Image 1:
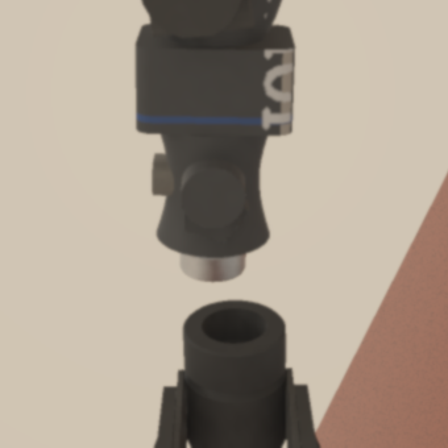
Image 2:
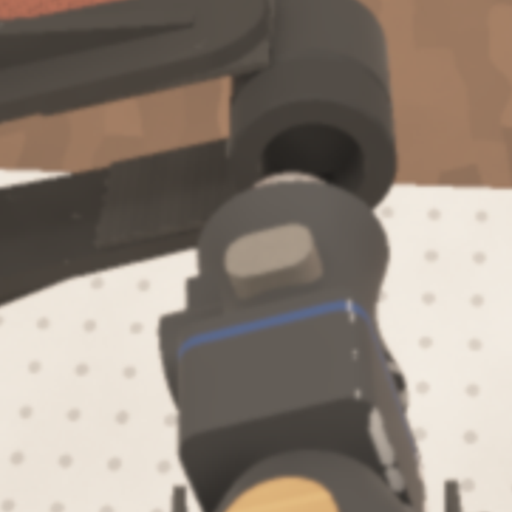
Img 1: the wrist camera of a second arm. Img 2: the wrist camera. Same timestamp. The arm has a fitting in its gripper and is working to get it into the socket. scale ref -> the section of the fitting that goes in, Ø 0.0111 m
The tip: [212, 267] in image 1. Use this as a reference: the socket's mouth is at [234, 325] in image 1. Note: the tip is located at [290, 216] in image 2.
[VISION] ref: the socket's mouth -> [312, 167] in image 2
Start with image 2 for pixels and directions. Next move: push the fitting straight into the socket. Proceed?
Not yet. Shift the fitting 2.4 mm to the right and 2.8 mm further from the camera. Then slide it straight in.
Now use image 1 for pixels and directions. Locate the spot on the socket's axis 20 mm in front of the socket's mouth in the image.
[231, 220]
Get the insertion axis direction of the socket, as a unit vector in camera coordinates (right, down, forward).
[0.03, 0.95, 0.31]
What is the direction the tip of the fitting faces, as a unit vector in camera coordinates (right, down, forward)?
[-0.01, 0.96, 0.29]
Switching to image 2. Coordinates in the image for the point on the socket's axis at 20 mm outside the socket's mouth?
[316, 288]
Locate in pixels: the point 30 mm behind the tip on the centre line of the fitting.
[304, 432]
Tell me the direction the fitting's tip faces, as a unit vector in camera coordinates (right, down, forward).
[-0.03, -0.51, 0.86]
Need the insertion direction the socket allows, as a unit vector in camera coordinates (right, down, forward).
[0.01, -0.48, 0.88]
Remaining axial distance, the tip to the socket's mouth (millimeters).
12.2 mm
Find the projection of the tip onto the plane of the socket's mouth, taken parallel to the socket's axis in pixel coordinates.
[289, 145]
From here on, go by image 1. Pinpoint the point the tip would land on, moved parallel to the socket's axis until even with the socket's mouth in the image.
[214, 330]
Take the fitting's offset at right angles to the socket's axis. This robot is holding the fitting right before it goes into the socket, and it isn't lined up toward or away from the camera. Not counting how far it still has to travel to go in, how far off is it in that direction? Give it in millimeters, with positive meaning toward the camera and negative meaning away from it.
+1.5 mm
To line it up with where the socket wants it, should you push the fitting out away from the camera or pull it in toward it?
Push out
